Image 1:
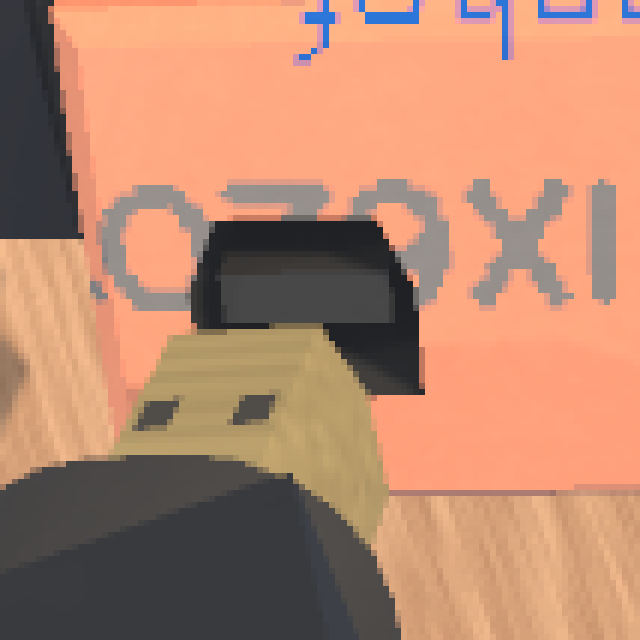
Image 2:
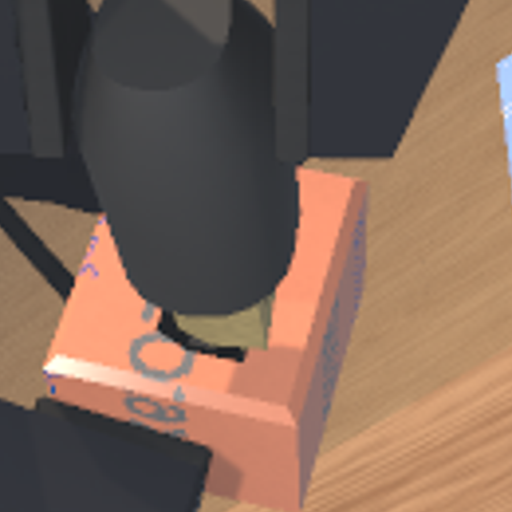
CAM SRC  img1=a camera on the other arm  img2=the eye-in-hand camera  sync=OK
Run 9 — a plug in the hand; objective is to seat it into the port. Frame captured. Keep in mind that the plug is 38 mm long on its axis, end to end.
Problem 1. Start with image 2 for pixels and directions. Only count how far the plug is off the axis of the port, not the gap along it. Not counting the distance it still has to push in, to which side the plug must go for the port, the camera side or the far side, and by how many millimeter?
To the far side, 2 mm.
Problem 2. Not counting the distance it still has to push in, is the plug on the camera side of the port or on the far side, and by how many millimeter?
On the camera side, 2 mm.
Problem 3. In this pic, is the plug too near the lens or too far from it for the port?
Too near
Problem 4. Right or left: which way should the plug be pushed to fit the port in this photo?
It should be pushed to the left.
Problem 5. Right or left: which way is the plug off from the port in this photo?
It's off to the right.
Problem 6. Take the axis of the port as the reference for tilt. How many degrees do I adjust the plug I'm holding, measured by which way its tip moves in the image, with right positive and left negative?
-4°
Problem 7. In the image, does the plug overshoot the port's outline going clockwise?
No.
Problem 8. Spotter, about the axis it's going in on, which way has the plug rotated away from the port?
Counterclockwise
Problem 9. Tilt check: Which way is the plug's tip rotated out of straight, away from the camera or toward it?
The tip is rotated 5° away from the camera.
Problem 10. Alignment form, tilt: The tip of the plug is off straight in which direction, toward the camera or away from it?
The tip is off straight by 5° away from the camera.
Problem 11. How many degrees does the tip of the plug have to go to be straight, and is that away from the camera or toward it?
5°, toward the camera
